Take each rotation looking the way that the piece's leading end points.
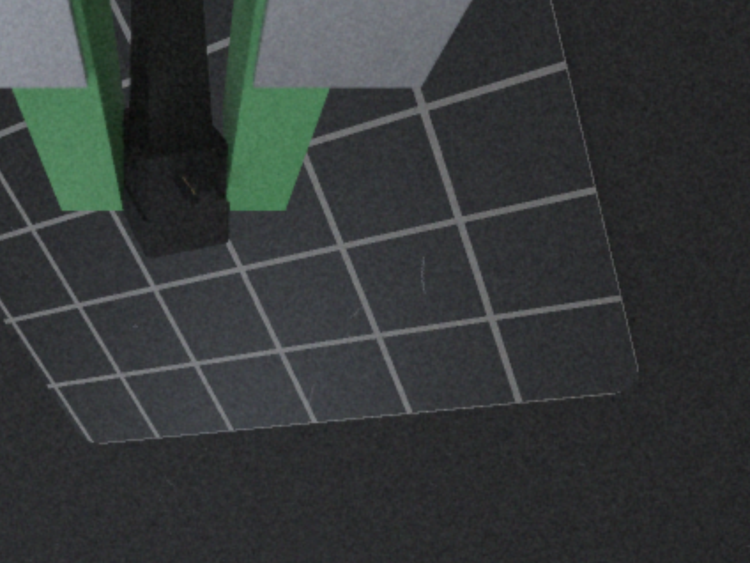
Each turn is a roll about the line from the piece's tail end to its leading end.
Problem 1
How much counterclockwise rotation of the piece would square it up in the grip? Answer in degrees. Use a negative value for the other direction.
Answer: -18
